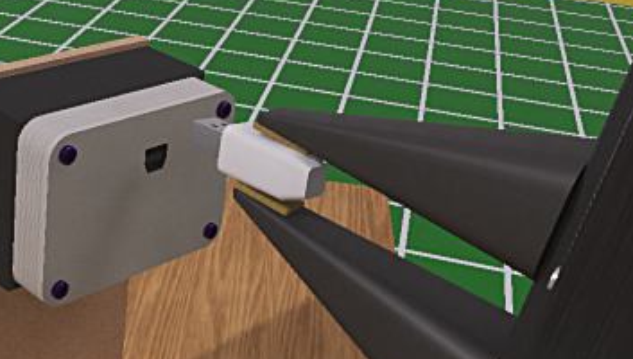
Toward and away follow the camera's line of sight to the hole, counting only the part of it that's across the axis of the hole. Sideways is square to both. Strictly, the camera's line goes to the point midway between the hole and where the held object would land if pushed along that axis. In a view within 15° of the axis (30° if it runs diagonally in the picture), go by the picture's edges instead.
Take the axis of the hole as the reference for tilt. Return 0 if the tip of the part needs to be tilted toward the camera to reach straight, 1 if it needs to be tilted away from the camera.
0
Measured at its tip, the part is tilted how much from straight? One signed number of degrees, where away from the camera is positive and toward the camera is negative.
+2°
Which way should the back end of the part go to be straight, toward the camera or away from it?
Away from the camera, by 2°.
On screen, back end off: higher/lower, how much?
Higher, 2°
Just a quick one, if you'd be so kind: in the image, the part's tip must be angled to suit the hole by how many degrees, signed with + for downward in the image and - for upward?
-2°
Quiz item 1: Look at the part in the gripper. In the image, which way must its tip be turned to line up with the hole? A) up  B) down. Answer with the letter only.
A
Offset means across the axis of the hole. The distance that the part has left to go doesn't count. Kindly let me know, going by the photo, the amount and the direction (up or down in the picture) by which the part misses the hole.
Up, 12 mm
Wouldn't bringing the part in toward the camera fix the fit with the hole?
No
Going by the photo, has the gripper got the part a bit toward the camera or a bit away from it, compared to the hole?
A bit toward the camera, 7 mm.
